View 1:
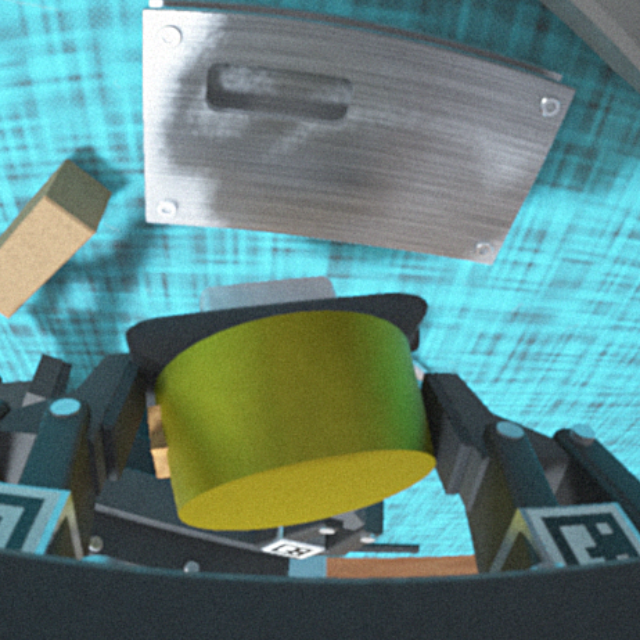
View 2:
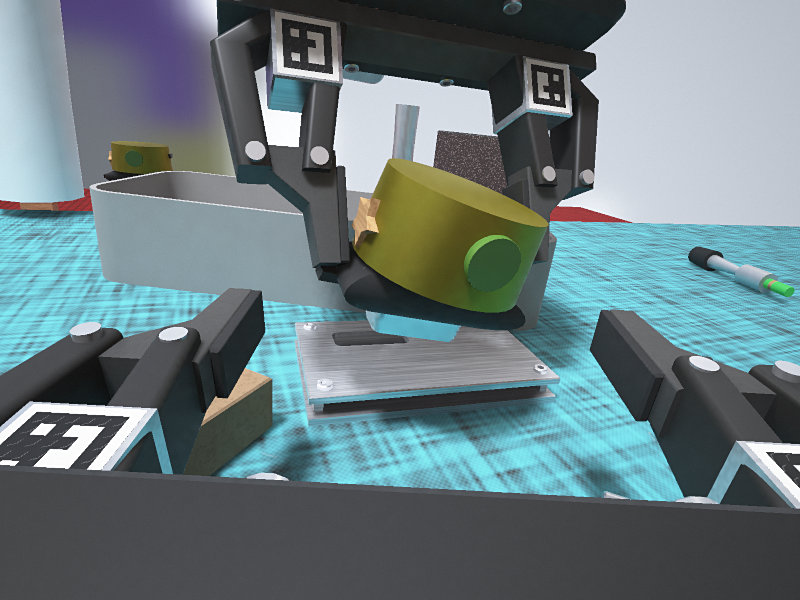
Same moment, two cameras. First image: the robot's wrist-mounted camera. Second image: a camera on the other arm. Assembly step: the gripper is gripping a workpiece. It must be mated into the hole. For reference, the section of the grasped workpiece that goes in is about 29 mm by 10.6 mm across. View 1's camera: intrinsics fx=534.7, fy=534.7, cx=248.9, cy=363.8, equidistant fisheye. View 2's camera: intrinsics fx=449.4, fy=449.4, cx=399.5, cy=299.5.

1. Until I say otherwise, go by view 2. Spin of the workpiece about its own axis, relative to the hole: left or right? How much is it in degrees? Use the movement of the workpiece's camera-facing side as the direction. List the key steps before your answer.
Across its leading end, its midline runs from (369, 322) to (447, 333)
Matched to the hole, that would run from (368, 320) to (447, 335)
So it's rolled about 3° right
So: 3° right
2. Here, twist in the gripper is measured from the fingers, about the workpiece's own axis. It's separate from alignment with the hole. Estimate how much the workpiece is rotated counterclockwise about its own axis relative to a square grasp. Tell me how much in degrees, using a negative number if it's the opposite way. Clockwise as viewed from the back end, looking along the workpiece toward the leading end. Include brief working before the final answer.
Across its leading end, its midline runs from (369, 322) to (447, 333)
Square in the fingers, that would run from (369, 322) to (446, 333)
So it's rolled about 1° clockwise
So: -1
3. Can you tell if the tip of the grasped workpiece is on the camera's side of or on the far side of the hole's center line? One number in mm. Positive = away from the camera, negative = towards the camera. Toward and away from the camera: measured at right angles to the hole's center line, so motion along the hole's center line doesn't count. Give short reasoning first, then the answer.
View 2: leading end at (409, 328), hole at (370, 337)
View 1: leading end at (265, 295), hole at (279, 94)
Let g be the gap along the axis, d the offset away from view 2's camera, and s the offset to the right in view 2
s ≈ 13.1 mm
In view 2 it looks 3.9 mm out along the axis: 0.89 g + 0.45 d - 0.02 s = 3.9
In view 1 it looks 42.6 mm out along the axis: 0.4 g - 0.83 d + 0.39 s = 42.6
Solving: g = 22.1 mm, d = -34.5 mm
So: -34.5
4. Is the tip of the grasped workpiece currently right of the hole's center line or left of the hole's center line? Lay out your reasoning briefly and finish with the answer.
Leading end at (409, 328), hole at (370, 337)
Gap along the axis ≈ 22.3 mm
Pushed straight in, it lands at (402, 389)
Its miss has a component of 36.1 px right
Scale that way ≈ 2.75 px/mm
Offset = 36.1 / 2.75 = 13.1 mm
So: Right
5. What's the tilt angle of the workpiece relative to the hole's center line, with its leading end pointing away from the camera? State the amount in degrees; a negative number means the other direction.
3
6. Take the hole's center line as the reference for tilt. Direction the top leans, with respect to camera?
Toward the camera.
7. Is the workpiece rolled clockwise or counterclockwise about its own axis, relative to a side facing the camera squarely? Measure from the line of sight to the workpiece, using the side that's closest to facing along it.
Counterclockwise
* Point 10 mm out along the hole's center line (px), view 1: (279, 114)
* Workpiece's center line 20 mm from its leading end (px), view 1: (283, 375)
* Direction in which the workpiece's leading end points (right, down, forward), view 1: [-0.17, -0.86, 0.48]
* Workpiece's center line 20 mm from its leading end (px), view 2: (434, 271)
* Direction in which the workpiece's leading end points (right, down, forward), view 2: [-0.35, 0.85, 0.40]
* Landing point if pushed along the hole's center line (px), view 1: (267, 231)
